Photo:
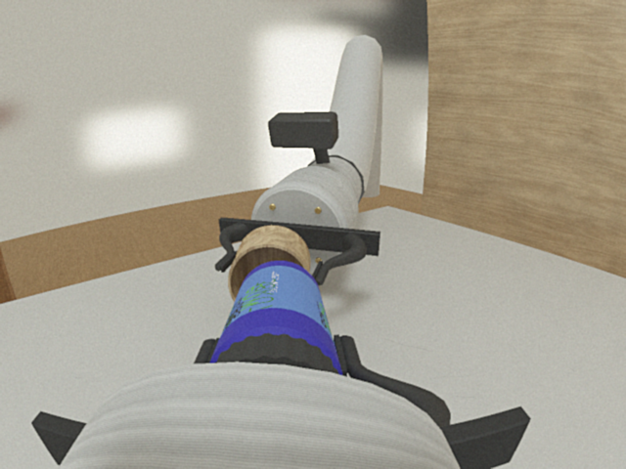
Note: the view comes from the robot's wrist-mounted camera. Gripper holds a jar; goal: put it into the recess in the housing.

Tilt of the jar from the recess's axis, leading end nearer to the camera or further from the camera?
Further
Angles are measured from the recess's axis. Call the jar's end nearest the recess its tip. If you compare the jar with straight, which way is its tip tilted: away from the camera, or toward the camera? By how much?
Away from the camera, 4 degrees
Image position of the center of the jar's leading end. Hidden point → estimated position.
(279, 298)
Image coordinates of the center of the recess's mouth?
(268, 284)
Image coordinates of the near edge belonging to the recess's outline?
(274, 247)
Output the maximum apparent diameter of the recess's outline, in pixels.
78
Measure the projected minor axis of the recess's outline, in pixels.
71
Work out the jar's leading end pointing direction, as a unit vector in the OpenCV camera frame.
[-0.07, -0.17, 0.98]
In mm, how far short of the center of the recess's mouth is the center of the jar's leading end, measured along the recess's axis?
16.9 mm
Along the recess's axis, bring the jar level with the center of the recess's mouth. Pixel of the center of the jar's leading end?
(281, 285)
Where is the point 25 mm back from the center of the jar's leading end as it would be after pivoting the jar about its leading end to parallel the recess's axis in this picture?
(277, 323)
